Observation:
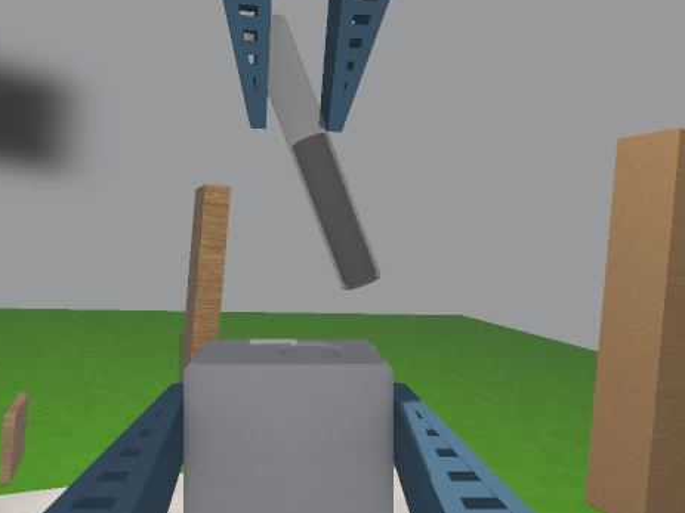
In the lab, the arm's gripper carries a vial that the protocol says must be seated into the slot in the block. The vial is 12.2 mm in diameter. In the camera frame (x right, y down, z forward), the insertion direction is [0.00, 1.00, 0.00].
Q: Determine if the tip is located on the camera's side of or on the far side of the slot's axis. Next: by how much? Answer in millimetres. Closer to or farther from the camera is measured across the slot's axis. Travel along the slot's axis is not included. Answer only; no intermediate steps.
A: Far side, 26 mm
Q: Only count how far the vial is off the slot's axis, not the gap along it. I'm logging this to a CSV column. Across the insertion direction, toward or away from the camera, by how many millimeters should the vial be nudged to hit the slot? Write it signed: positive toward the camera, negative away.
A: 26
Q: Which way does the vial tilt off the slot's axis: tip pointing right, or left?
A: Right
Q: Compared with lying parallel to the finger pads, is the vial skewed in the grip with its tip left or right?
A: Right
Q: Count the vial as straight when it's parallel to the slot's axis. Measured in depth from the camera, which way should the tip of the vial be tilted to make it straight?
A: Toward the camera
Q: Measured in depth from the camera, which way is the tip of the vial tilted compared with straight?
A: Away from the camera
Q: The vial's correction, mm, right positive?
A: -14 mm
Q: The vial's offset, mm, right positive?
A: 14 mm
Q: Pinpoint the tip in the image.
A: (361, 283)
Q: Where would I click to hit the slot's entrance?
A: (309, 349)
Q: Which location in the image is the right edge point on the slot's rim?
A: (342, 350)
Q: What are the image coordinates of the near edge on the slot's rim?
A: (307, 358)
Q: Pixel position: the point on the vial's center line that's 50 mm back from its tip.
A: (301, 123)
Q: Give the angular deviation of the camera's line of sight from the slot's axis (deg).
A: 76°
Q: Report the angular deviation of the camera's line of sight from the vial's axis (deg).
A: 80°
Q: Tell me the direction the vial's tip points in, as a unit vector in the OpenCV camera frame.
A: [0.35, 0.94, 0.02]
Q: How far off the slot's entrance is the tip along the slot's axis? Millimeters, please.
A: 14 mm
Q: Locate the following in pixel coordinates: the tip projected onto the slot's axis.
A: (309, 292)
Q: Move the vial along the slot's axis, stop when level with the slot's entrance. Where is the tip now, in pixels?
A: (361, 329)
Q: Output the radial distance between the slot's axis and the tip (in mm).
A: 29 mm
